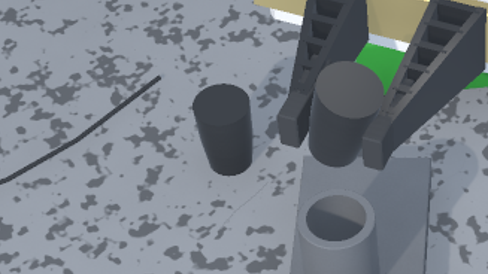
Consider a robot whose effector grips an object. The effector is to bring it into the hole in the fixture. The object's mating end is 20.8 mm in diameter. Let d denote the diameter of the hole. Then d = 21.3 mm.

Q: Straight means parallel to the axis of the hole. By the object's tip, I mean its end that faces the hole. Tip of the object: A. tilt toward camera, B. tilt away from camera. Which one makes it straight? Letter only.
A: A
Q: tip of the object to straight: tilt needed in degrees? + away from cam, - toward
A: -9°
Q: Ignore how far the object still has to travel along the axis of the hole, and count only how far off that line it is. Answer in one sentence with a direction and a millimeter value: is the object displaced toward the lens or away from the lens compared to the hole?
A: It is displaced 2.0 mm toward the lens.
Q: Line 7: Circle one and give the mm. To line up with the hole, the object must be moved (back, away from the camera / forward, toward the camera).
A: Back, away from the camera, 2.0 mm
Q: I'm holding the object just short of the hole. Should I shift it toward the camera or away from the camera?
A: I should shift it away from the camera.
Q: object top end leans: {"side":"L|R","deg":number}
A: {"side":"R","deg":13}
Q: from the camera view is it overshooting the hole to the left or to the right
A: to the right
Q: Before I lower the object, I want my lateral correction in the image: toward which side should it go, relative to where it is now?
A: The left.
